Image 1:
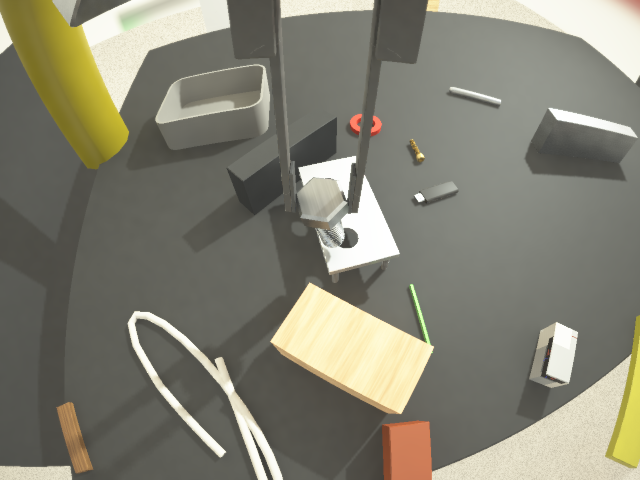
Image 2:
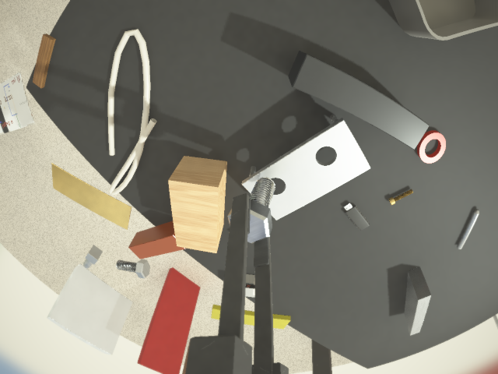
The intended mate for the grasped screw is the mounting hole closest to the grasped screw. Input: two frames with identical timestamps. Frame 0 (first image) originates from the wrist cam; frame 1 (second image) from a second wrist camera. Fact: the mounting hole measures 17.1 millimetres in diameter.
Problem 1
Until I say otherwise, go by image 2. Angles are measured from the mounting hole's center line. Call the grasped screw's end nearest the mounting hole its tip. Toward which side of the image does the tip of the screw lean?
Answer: Right
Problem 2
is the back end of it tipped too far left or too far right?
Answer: left
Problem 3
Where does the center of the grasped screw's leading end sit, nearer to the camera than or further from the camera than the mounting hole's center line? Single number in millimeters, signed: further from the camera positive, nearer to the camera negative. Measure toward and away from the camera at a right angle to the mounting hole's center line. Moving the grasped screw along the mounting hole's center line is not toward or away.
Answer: -6.7
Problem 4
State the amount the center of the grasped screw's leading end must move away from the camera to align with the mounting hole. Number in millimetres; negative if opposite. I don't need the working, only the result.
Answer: 6.7
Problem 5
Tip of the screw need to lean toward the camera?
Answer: Yes
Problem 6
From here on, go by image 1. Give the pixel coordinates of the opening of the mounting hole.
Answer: (346, 237)
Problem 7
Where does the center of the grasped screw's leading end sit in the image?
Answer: (333, 237)
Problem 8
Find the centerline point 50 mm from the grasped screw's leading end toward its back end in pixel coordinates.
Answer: (320, 198)
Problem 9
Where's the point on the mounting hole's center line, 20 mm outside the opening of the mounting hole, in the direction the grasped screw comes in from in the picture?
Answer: (347, 221)
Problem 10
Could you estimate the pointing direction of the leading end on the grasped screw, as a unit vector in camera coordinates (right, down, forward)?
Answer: [0.17, 0.38, 0.91]
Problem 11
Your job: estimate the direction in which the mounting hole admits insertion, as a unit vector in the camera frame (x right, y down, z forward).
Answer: [0.04, 0.51, 0.86]
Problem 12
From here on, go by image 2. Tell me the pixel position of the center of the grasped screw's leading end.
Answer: (265, 185)
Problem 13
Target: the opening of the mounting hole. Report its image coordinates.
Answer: (275, 186)
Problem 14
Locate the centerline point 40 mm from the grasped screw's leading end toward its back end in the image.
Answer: (252, 216)
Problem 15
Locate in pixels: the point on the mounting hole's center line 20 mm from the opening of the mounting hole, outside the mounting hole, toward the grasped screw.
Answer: (275, 201)
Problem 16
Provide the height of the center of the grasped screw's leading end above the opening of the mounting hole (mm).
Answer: 8.7 mm
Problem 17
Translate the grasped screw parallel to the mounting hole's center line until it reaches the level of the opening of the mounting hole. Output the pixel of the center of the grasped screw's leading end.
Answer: (266, 179)
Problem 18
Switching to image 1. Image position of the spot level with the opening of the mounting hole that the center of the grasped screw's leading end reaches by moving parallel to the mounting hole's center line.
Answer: (333, 243)
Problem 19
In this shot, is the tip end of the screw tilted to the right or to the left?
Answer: It's tilted to the right.
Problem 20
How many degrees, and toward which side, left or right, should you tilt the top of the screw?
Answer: 7.0 degrees, right
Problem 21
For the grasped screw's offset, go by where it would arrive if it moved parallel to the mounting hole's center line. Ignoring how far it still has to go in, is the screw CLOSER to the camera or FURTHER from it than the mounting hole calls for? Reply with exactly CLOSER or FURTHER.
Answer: CLOSER
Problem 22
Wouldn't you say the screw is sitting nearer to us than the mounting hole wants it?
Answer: Yes
